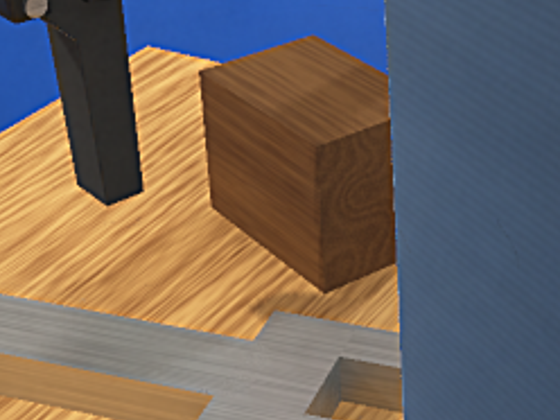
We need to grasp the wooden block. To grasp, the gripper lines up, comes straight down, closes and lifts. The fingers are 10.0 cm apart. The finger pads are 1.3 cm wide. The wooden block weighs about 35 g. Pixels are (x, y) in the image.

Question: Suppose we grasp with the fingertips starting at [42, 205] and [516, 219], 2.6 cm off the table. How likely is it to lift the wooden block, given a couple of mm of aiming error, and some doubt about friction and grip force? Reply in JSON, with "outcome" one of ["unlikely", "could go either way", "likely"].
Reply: {"outcome": "unlikely"}
